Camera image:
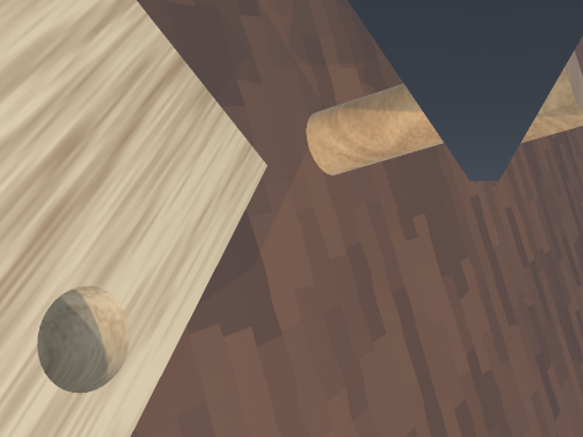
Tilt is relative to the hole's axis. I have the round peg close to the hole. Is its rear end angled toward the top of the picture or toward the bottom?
Top
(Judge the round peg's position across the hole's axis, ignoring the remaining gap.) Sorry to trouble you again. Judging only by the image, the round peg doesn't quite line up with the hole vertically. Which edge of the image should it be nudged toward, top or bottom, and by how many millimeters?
Bottom, 19.1 mm
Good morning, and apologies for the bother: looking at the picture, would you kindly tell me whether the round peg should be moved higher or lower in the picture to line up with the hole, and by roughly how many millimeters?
Lower, by 19.1 mm
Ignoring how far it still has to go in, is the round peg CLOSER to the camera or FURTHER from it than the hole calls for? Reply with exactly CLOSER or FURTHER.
FURTHER
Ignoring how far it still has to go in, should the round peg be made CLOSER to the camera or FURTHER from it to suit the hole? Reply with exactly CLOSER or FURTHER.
CLOSER
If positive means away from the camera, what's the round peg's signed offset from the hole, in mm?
+34.2 mm
